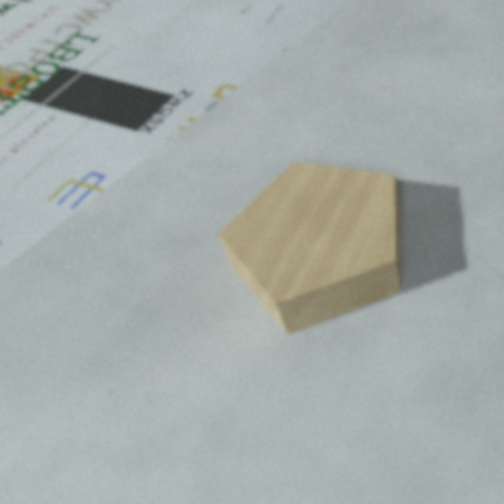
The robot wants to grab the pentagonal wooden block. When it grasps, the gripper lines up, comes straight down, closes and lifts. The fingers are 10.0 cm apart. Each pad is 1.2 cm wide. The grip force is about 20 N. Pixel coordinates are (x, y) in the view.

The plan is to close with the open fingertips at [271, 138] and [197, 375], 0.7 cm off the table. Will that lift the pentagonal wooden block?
No
